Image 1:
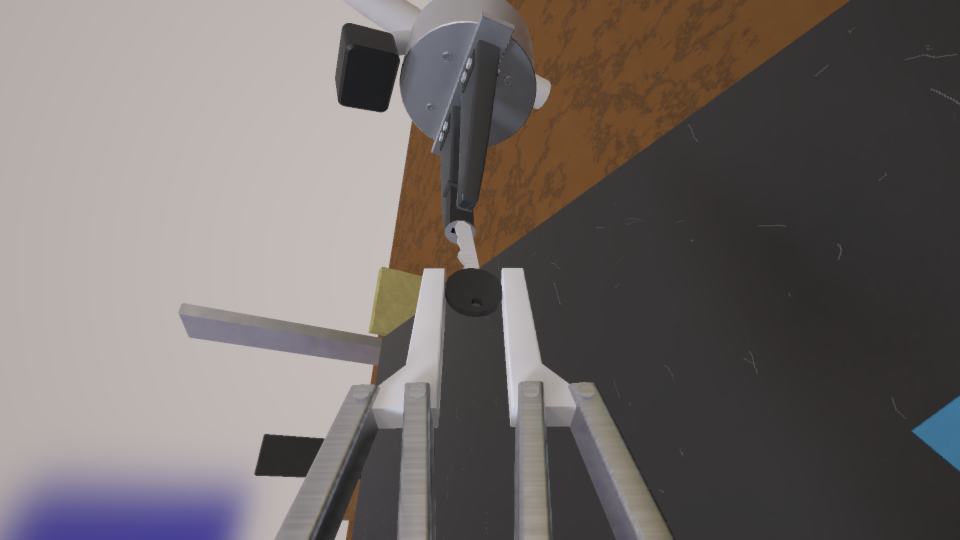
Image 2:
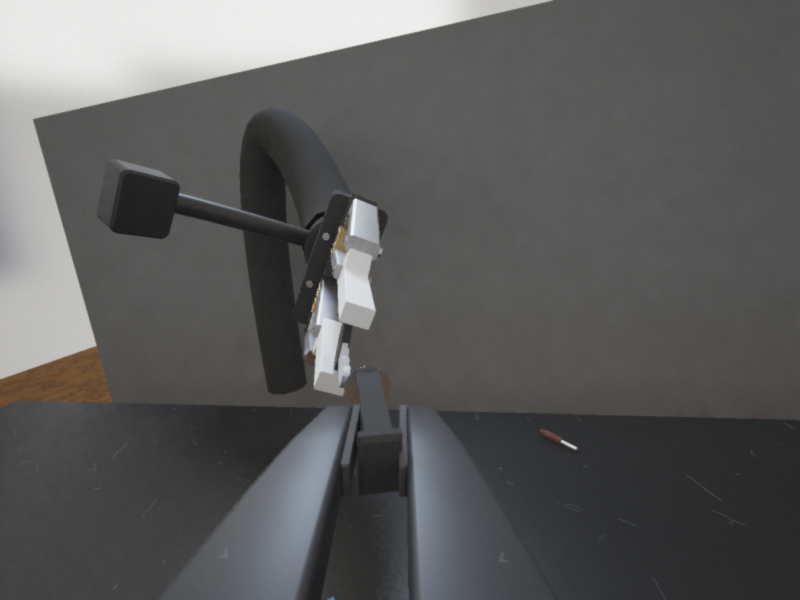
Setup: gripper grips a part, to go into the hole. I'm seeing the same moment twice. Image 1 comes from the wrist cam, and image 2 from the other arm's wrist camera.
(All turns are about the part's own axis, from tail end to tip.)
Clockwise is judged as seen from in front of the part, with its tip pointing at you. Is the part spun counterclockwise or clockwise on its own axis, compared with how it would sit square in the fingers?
Counterclockwise

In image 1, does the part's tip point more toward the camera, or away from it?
Away
